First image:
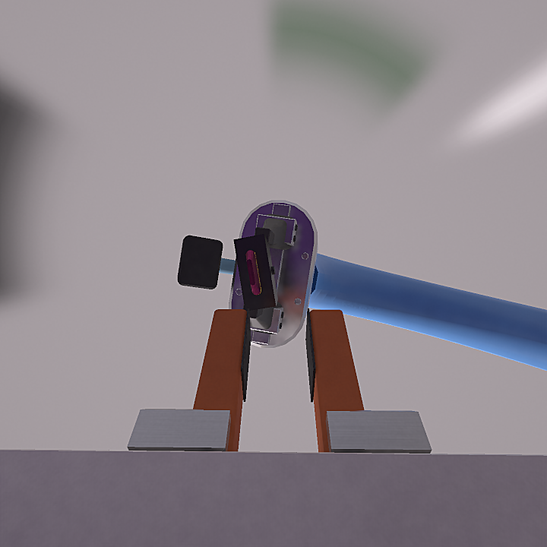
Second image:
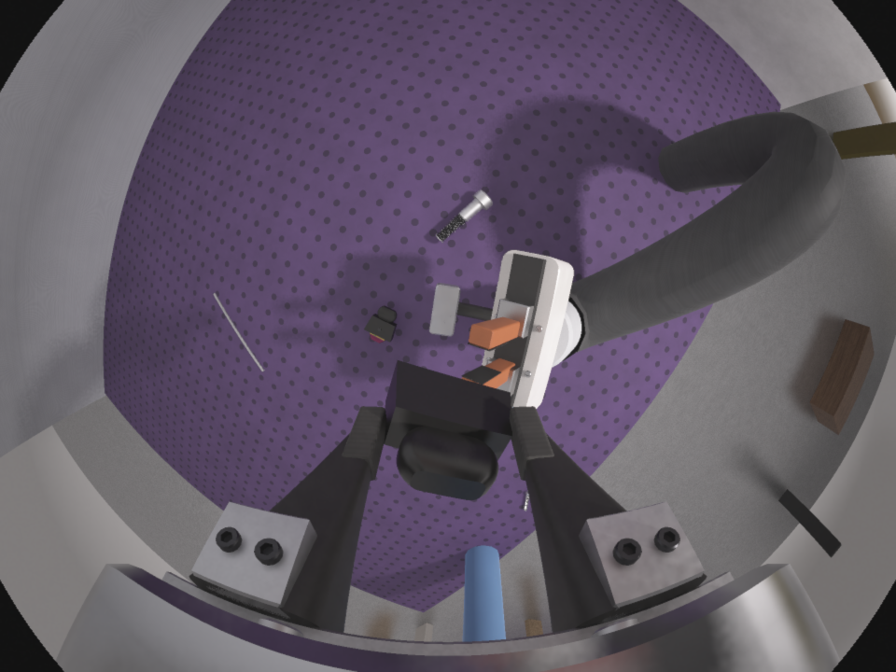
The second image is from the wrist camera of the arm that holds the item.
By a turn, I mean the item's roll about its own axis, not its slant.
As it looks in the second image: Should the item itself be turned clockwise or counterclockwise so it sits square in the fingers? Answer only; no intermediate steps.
counterclockwise

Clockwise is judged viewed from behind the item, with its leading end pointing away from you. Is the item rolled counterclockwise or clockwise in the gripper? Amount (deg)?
clockwise, 19 degrees

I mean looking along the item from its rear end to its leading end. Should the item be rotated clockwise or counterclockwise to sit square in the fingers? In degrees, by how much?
counterclockwise, 19 degrees

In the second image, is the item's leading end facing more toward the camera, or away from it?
away
